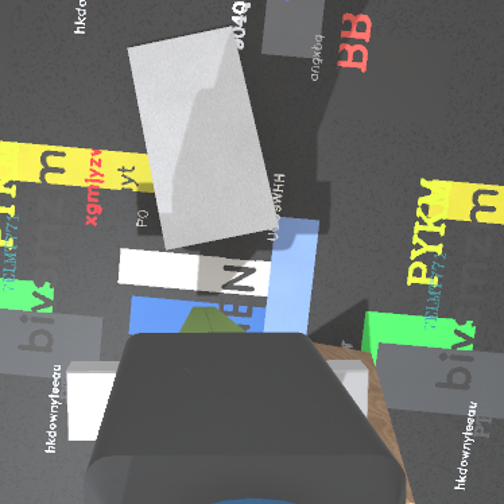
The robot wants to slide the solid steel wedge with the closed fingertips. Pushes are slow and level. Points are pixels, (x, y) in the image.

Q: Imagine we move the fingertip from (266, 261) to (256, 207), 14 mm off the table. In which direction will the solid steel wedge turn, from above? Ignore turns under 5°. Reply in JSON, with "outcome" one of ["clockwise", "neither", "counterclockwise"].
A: {"outcome": "counterclockwise"}
